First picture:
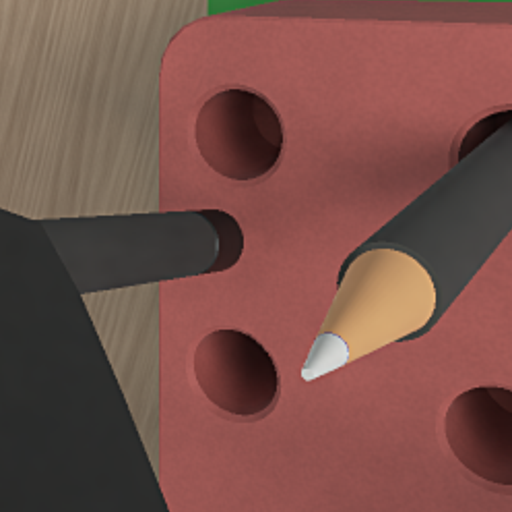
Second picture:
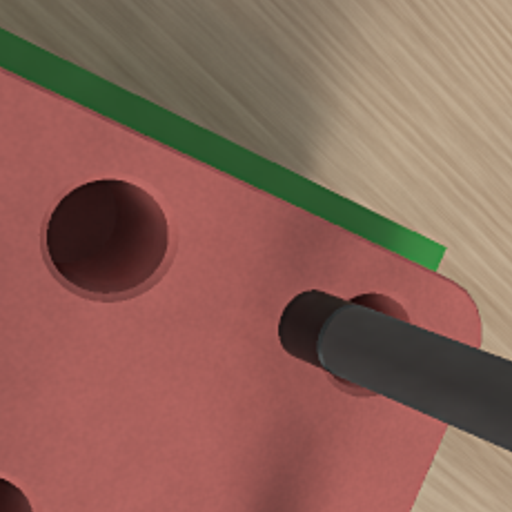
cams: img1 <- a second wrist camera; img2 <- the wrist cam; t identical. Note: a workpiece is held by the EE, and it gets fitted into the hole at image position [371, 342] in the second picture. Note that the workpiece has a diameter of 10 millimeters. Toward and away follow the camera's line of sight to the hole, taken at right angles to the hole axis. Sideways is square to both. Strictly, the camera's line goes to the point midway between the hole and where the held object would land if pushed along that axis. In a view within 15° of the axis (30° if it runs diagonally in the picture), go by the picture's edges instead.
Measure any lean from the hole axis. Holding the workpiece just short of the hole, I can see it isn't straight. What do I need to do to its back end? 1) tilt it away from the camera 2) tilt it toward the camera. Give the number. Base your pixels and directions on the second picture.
2

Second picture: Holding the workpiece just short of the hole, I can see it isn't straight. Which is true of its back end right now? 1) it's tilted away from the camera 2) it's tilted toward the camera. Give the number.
1

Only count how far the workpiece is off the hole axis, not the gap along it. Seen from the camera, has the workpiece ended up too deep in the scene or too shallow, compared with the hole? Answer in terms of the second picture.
Too shallow

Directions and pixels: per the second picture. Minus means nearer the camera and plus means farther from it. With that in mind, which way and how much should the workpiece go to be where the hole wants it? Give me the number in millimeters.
+15.4 mm
